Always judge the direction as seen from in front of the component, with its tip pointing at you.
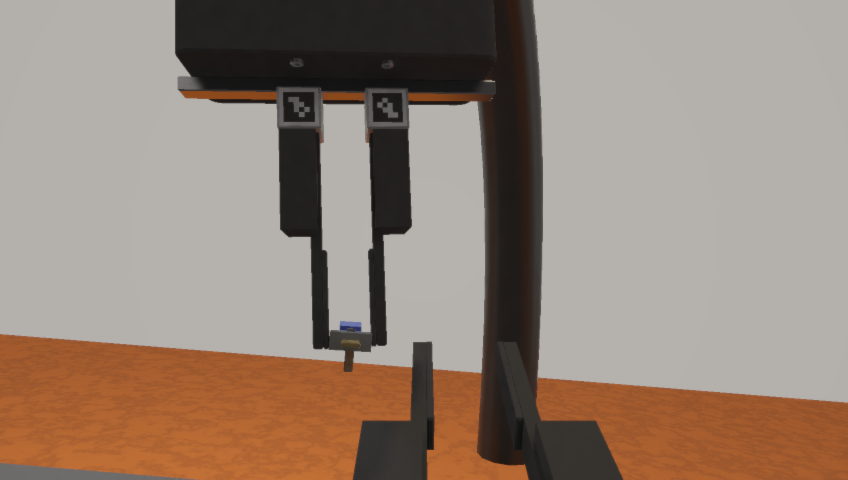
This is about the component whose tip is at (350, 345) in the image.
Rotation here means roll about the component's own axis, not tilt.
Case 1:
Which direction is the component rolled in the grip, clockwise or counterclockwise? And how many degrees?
6.4° clockwise
